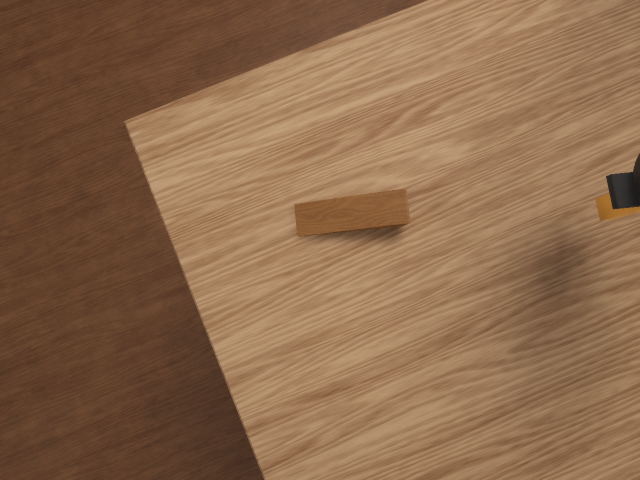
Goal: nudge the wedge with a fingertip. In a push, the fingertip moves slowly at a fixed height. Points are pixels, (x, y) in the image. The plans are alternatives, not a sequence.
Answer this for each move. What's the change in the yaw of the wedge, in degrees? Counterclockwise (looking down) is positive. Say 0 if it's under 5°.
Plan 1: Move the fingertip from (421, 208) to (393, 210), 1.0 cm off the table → 0
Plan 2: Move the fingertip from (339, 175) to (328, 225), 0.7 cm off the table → 35
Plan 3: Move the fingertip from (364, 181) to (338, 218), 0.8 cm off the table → 29
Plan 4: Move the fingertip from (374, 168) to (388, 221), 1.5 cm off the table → -35
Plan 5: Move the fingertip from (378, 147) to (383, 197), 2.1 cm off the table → -13
